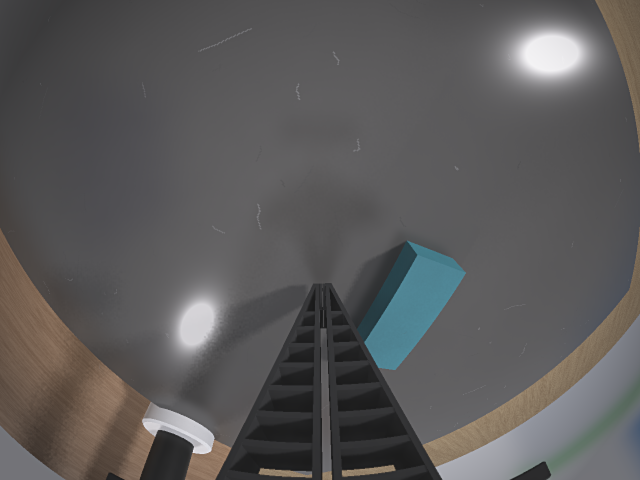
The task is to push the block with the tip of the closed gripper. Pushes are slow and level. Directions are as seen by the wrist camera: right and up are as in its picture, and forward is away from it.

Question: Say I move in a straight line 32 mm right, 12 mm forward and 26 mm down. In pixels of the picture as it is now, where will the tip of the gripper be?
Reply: (379, 332)

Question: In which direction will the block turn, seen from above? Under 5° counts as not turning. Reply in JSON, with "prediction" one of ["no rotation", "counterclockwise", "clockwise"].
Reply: {"prediction": "counterclockwise"}
